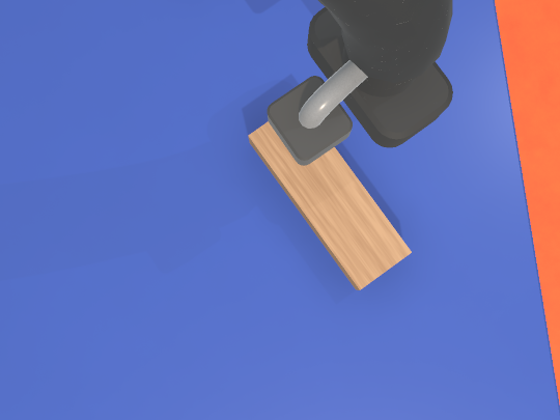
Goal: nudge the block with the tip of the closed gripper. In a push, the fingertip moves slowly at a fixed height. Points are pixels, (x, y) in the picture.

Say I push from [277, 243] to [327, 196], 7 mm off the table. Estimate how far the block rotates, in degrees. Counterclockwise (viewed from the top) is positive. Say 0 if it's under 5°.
0
